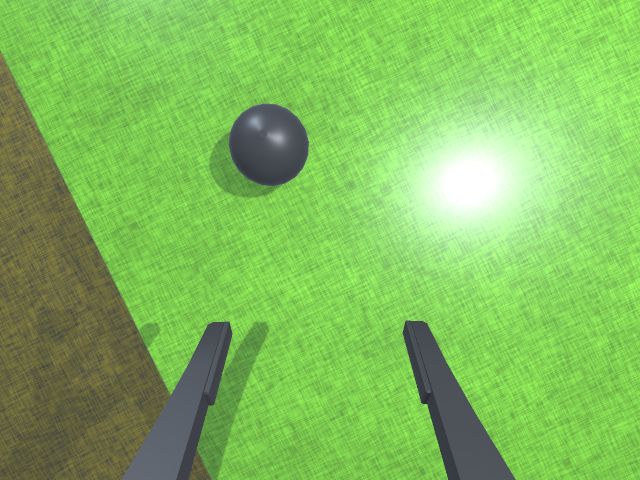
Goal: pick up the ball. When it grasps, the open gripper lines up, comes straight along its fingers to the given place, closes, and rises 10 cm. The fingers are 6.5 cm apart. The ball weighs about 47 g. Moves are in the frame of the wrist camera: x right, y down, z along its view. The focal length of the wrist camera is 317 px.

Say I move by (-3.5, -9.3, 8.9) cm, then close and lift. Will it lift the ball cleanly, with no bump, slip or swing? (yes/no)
yes

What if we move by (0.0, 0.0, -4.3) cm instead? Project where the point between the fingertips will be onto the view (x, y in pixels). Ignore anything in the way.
(316, 375)

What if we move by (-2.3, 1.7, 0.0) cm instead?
(257, 372)

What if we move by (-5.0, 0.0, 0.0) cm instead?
(185, 326)

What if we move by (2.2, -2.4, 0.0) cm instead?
(374, 262)

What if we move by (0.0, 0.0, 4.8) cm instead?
(318, 302)

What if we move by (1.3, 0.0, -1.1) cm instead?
(355, 335)

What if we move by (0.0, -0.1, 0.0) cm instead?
(317, 324)

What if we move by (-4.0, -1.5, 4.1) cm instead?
(238, 274)
